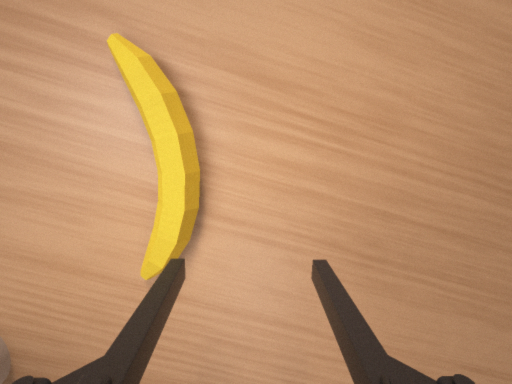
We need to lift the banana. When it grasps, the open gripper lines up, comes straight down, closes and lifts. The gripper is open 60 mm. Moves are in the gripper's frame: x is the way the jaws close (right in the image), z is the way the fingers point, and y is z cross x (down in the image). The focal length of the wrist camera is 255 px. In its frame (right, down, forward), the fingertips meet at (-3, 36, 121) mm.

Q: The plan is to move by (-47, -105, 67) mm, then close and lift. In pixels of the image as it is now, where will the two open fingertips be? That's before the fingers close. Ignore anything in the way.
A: (127, 59) and (224, 62)

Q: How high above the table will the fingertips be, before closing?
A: 8 mm

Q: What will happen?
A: A finger hits the banana on the way in.
